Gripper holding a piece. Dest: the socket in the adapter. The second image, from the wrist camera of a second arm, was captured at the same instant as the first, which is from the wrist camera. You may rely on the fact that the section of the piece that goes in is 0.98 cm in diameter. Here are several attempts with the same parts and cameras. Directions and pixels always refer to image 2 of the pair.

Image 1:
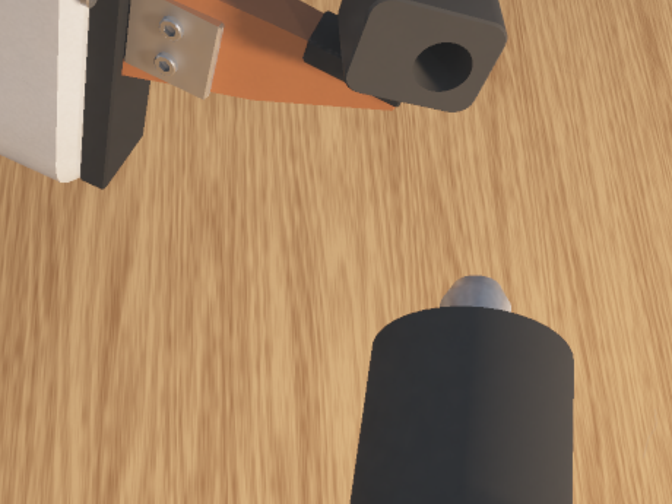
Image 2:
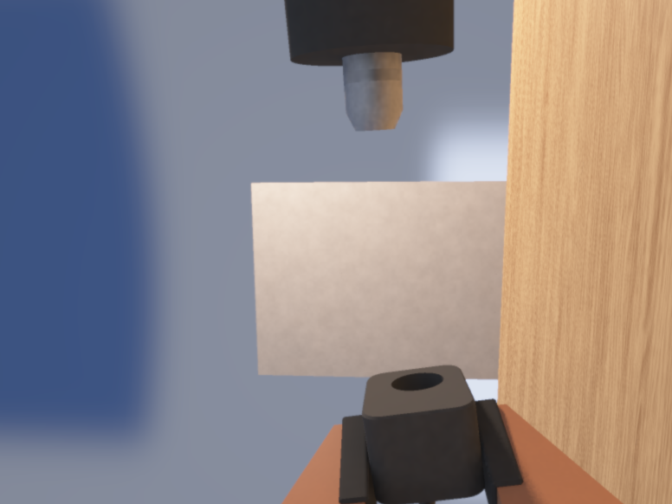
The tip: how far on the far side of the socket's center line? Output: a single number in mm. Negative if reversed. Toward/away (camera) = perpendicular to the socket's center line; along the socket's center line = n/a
-2
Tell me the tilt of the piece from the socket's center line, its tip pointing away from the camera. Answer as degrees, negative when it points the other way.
11
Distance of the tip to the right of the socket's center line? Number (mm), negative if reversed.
-1

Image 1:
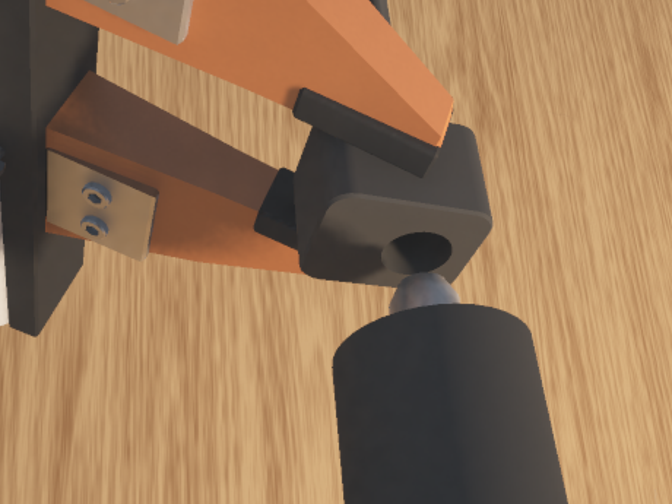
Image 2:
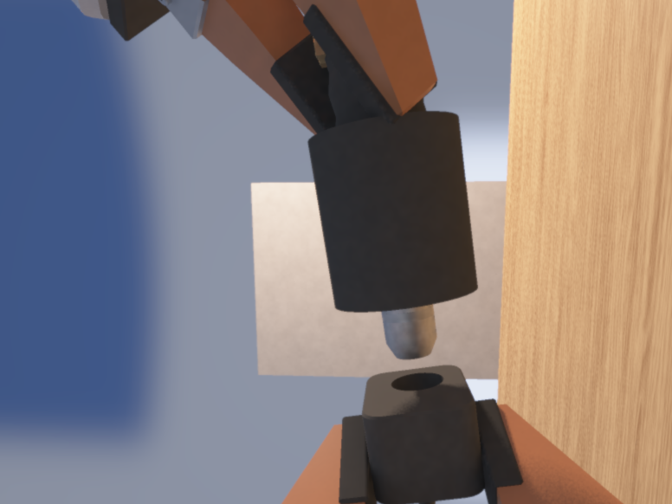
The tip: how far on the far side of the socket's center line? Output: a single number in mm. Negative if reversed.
0
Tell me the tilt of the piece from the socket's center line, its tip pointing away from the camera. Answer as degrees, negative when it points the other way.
0
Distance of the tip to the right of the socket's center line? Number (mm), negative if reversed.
0

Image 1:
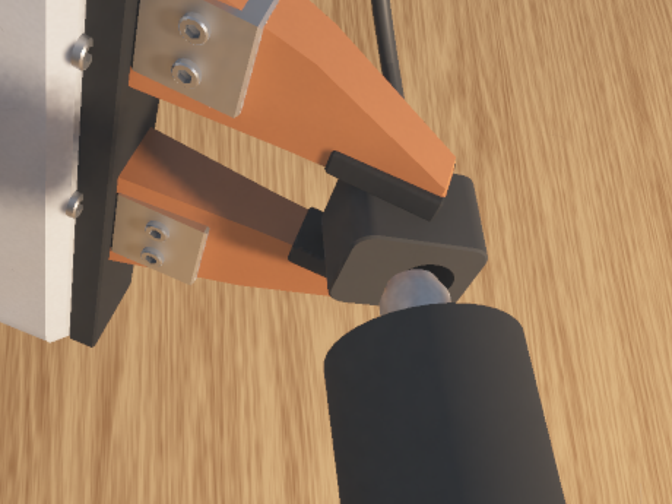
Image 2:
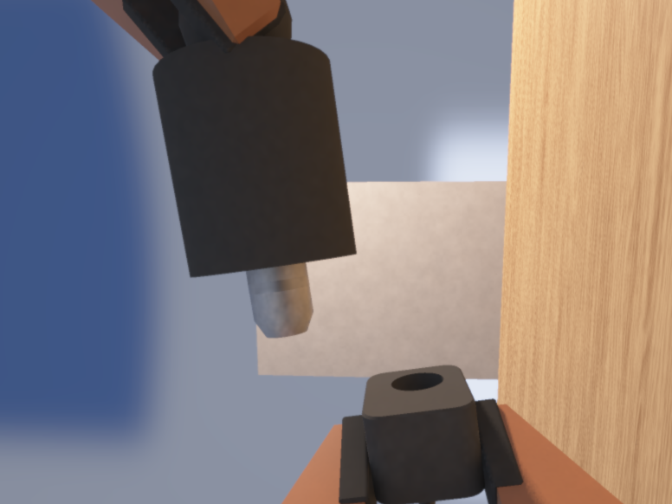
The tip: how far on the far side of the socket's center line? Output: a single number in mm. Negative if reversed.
-10
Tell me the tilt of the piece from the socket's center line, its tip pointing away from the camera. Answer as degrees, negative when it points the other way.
-2
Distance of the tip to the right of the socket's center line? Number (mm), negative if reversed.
-22

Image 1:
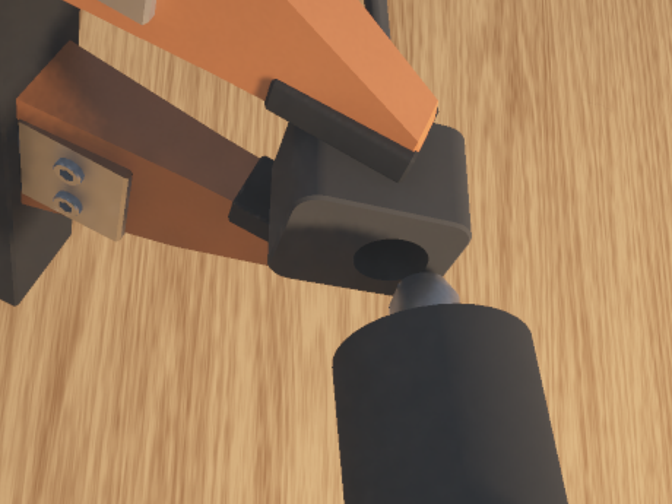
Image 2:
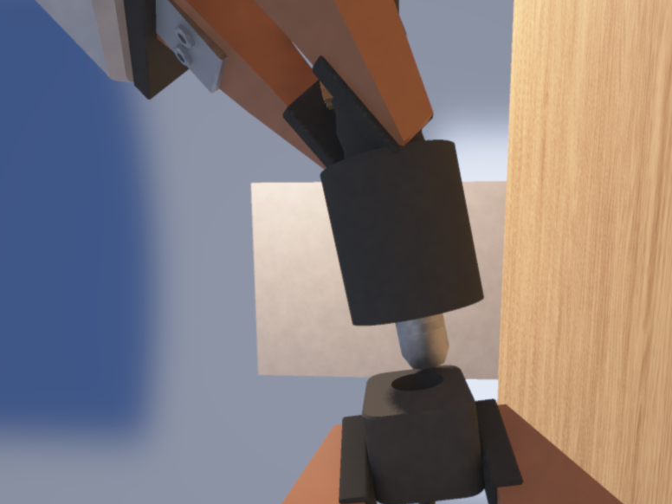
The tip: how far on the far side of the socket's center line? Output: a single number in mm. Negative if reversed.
6
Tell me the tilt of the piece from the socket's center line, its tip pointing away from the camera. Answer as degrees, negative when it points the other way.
-4
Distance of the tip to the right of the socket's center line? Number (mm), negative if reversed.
3
